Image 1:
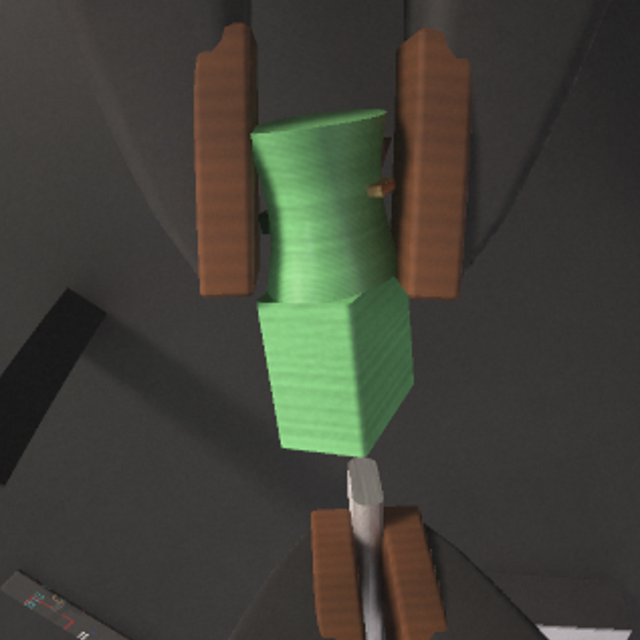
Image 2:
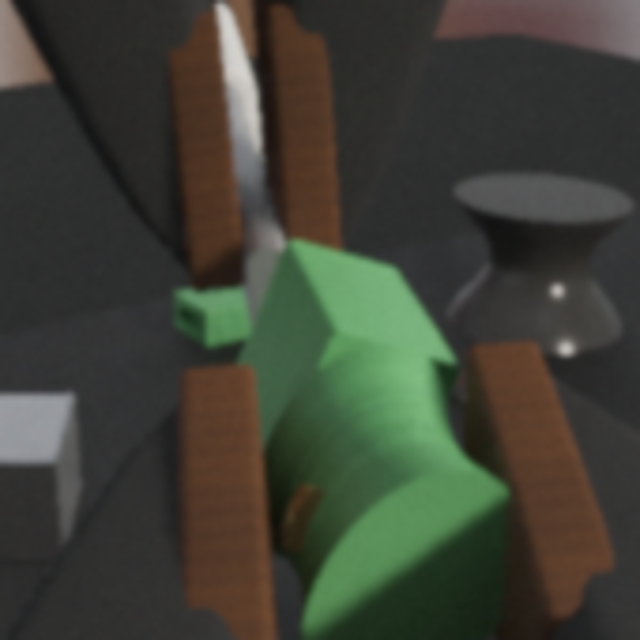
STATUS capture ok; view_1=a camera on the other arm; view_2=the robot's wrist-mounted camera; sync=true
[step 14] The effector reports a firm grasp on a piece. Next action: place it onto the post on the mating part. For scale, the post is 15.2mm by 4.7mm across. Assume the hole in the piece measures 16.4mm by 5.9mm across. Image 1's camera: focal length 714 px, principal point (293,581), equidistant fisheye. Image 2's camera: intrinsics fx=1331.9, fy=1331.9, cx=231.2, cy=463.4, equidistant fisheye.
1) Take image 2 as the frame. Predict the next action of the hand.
Swing the piece's tail end 4.6° left and 2.4° to the far side, pivoting on its leading end. Twist it 25.1° counterclockwise, as seen from its tail end. Shift the piece 2.1 mm left and 0.8 mm to the far side. Then guide it straight on.

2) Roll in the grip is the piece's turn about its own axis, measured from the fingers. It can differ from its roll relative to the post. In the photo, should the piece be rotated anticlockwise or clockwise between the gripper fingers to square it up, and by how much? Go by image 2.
It should be rotated 24.7° anticlockwise between the fingers.
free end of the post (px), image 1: (365,480)
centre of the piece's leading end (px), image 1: (351,413)
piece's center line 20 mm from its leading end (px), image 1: (337,285)
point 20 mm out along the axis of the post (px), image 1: (363,361)
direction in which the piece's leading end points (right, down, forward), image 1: [0.14, 0.74, 0.66]
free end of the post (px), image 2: (272,307)
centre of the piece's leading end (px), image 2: (303,351)
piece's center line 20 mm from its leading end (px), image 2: (347,449)
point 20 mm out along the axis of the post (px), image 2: (295,402)
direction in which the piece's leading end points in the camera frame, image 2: [-0.16, -0.52, 0.84]
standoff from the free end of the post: 12.3 mm
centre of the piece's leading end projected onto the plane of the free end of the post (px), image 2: (288,296)
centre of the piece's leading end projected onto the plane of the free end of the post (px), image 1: (353,484)
